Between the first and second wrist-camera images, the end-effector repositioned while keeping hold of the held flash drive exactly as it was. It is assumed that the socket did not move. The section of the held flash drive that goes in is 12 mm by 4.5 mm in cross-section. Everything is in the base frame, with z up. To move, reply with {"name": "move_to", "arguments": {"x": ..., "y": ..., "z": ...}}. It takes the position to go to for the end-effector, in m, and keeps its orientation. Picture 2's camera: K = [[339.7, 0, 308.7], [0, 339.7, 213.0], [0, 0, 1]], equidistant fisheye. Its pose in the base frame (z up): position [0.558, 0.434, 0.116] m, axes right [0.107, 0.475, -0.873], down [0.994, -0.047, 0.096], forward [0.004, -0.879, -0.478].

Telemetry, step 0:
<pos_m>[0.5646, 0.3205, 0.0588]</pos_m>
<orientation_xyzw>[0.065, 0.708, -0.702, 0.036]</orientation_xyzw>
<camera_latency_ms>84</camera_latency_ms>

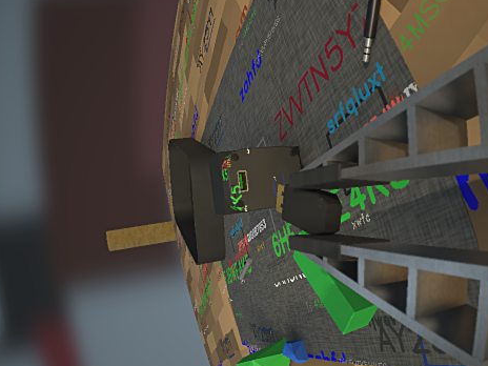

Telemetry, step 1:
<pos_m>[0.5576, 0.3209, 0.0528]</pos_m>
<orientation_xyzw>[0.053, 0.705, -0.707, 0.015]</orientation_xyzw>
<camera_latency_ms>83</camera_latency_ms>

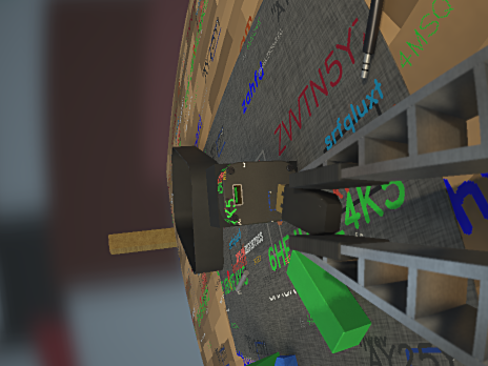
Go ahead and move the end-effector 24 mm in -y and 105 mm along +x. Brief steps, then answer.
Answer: Now at [0.5576, 0.3209, 0.0528]
Move by [0.1050, -0.0240, 0.0000]
x: 0.5576 + 0.1050 = 0.6626
y: 0.3209 - 0.0240 = 0.2969
z: 0.0528 + 0.0000 = 0.0528
Final answer: {"name": "move_to", "arguments": {"x": 0.6626, "y": 0.2969, "z": 0.0528}}
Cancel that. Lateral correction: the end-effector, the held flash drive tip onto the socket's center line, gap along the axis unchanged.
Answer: {"name": "move_to", "arguments": {"x": 0.5534, "y": 0.3211, "z": 0.0523}}
